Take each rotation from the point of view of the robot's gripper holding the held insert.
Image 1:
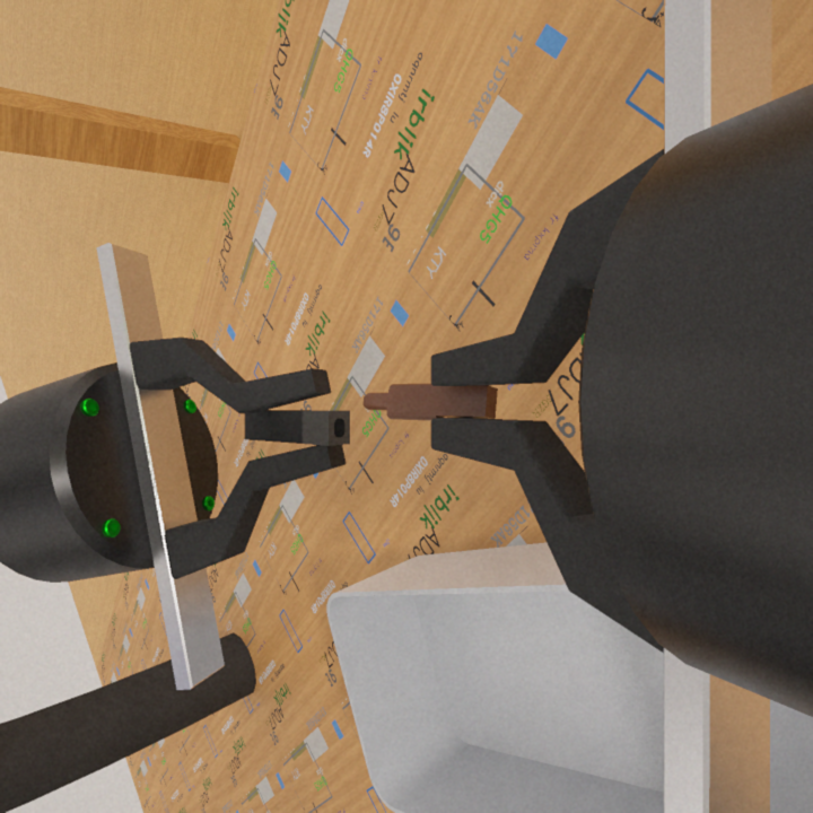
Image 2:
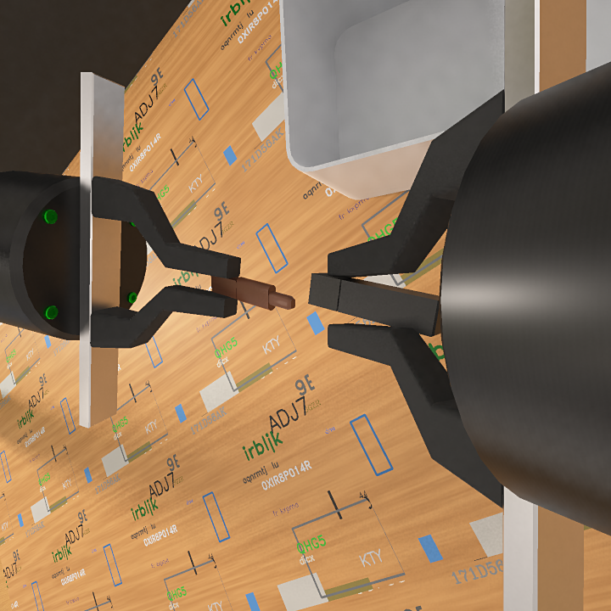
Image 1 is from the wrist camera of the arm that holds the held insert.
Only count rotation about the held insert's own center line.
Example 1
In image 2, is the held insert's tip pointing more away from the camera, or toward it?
toward
